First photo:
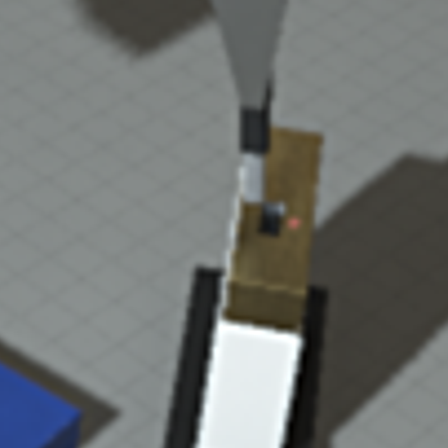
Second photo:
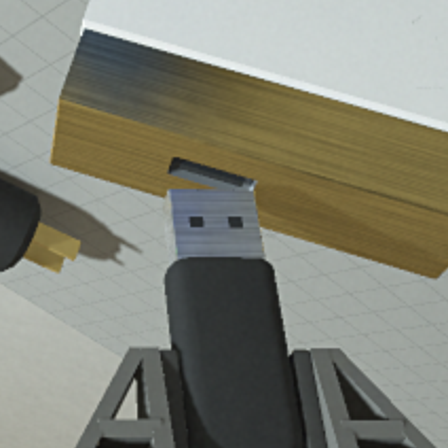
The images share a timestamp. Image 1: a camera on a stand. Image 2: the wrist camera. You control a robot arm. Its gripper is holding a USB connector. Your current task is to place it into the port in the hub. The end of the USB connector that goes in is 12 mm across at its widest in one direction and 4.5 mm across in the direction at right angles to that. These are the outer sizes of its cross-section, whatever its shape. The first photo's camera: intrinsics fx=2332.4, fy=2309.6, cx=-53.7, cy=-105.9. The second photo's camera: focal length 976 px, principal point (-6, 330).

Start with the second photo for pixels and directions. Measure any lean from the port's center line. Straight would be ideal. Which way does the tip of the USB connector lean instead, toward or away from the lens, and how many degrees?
Away from the lens, 7°
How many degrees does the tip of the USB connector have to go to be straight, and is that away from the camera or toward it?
7°, toward the camera
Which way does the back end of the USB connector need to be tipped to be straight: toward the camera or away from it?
The back end needs to be tipped away from the camera.
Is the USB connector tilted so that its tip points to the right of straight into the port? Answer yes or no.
no
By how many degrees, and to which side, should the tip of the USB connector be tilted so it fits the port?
19° to the right
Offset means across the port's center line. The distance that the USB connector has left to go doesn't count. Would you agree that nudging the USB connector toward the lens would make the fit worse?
Yes
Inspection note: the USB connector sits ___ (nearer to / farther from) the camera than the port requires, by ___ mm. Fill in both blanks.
Nearer to, 4.6 mm
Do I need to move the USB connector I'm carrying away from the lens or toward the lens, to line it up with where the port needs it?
I need to move it away from the lens.
